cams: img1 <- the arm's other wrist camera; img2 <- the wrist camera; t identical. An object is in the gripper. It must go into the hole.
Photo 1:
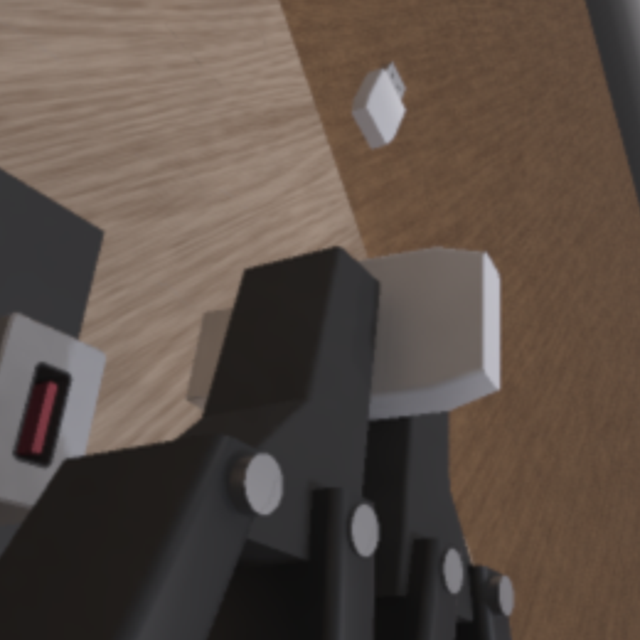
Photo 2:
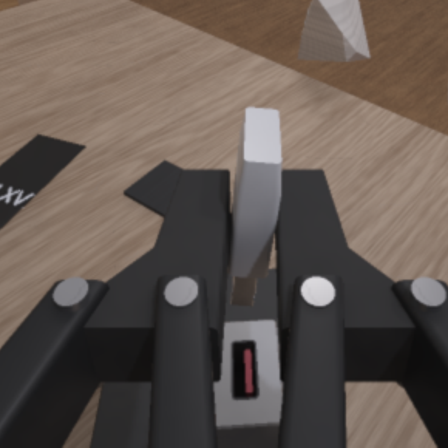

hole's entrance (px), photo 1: (43, 414)
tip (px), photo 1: (204, 361)
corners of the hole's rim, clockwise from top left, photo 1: (39, 363), (70, 376), (48, 466), (14, 456)
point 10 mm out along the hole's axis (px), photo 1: (100, 403)
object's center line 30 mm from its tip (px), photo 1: (427, 329)
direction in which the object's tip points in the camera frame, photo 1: [-0.96, 0.16, 0.24]
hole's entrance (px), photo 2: (244, 368)
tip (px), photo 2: (242, 280)
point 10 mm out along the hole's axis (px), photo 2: (243, 341)
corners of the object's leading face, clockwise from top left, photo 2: (233, 256), (253, 258), (253, 307), (230, 305)
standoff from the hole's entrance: 26.1 mm
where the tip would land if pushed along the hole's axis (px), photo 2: (244, 356)
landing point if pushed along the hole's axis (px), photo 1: (49, 393)
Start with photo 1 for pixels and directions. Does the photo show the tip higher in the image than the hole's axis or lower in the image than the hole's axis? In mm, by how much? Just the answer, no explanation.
higher, 2.5 mm
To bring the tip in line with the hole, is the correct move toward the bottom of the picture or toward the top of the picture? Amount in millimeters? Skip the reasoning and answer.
down, 2.5 mm
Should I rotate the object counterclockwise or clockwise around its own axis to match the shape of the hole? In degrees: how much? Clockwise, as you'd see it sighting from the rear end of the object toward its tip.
counterclockwise, 3.5°
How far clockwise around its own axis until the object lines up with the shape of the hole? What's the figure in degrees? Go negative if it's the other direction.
-3.5
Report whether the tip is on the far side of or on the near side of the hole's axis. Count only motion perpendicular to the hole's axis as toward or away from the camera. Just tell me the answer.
far side
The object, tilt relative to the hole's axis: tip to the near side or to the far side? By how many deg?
near side, 5.3°
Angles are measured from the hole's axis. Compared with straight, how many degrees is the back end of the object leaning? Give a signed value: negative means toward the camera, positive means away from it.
+5.3°
